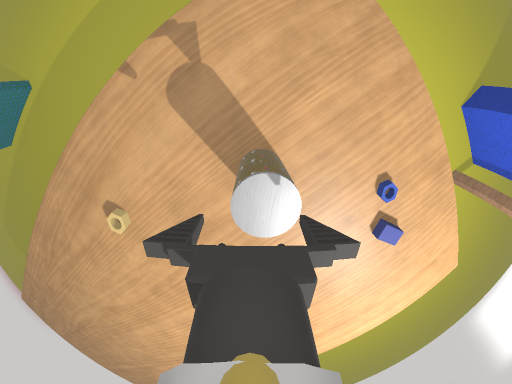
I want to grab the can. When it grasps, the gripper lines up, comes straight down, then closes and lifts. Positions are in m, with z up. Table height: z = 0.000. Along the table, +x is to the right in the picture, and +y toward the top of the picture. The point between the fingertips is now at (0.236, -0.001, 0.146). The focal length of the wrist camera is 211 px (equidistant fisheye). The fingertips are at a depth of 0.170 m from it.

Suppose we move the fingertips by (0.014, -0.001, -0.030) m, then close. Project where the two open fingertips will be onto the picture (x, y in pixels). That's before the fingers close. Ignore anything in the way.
(224, 204) and (307, 204)

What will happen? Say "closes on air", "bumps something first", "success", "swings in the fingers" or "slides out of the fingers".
success

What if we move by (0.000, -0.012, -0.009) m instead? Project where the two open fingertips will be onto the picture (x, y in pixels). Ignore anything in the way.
(207, 224) and (296, 225)

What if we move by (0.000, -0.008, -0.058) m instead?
(215, 198) and (288, 199)

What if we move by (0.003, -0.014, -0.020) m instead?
(212, 221) and (297, 221)

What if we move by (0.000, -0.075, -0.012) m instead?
(214, 274) and (290, 274)

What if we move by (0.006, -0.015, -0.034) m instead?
(218, 215) and (297, 215)

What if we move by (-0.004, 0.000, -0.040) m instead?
(208, 198) and (288, 199)

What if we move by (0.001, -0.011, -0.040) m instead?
(213, 209) and (291, 209)
